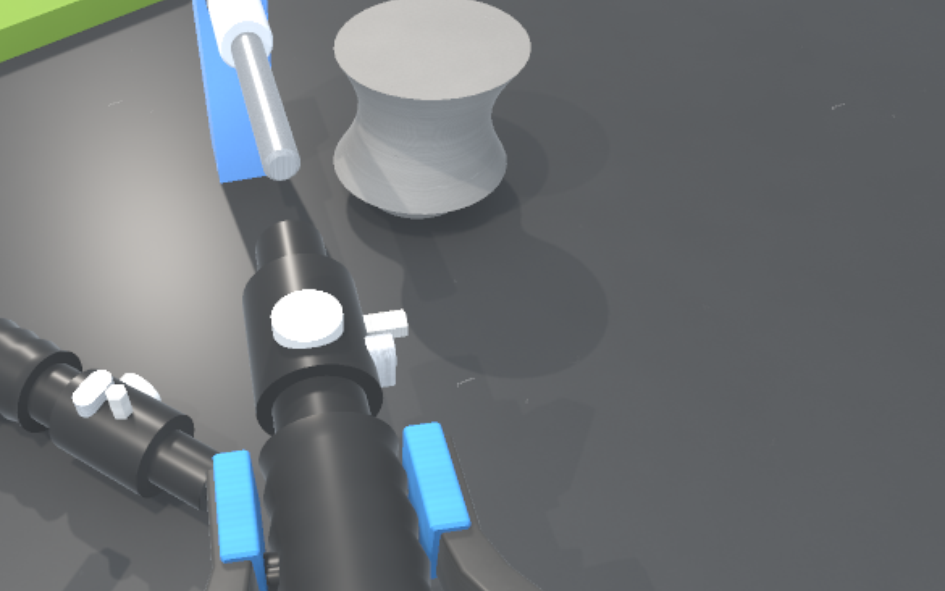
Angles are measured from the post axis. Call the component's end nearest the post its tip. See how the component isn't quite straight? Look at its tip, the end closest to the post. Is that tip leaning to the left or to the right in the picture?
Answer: Right
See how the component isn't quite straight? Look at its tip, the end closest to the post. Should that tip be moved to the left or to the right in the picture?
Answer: Left
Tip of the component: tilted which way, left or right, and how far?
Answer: 3° to the right
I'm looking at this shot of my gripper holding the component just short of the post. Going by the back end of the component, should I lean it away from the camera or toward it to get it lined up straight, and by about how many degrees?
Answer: Away from the camera, 3°
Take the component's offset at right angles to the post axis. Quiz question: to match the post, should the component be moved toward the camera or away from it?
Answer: Toward it
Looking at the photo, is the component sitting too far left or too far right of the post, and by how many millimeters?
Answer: Too far left, 3.3 mm
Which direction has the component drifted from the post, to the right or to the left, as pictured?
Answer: It has drifted to the left.
